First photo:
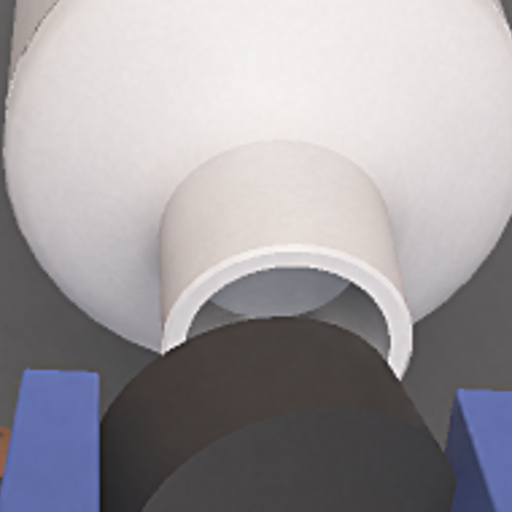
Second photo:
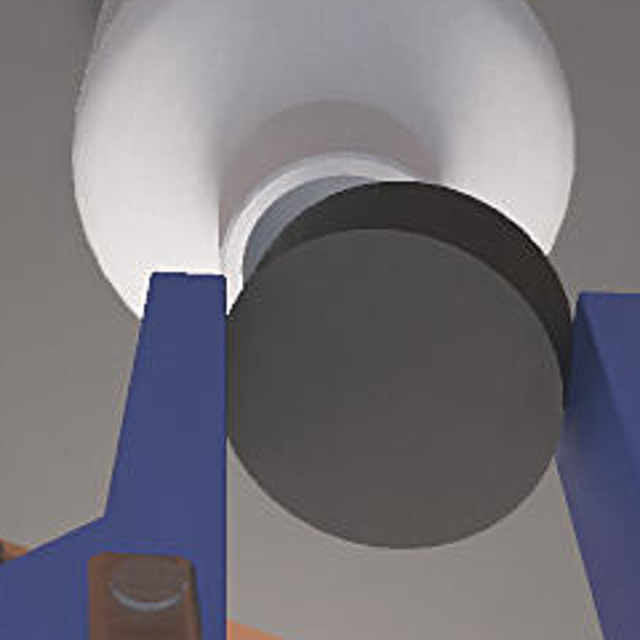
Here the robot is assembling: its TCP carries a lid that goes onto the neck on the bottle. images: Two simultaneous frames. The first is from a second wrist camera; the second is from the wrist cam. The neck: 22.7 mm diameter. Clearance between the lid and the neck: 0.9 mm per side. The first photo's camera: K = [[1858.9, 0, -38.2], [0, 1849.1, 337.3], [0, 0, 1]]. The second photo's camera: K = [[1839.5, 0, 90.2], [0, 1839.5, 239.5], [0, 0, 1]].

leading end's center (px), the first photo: [245, 447]
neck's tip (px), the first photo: [286, 349]
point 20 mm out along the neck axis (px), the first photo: [304, 495]
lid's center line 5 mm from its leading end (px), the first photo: [263, 485]
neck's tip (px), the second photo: [341, 270]
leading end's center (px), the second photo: [406, 334]
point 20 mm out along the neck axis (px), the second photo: [358, 356]
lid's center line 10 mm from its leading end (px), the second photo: [388, 381]
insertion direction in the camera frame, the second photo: [0.06, -0.34, 0.94]
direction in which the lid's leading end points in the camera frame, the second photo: [0.30, -0.34, 0.89]
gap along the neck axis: 14.4 mm
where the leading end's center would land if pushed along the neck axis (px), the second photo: [391, 274]
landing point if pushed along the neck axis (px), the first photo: [236, 345]
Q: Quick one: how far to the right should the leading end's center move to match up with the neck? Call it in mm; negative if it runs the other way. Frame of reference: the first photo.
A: 4.5
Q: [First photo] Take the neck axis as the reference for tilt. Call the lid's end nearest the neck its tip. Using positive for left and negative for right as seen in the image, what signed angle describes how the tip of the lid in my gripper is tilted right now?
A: 14.2°
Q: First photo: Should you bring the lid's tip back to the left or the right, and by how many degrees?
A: The right, 14.2°
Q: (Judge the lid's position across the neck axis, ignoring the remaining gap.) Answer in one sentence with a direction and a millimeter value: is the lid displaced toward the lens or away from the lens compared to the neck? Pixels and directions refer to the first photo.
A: It is displaced 1.0 mm toward the lens.
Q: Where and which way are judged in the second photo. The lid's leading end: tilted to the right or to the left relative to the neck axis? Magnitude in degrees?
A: right, 13.9°
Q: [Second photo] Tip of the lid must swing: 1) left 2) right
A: 1
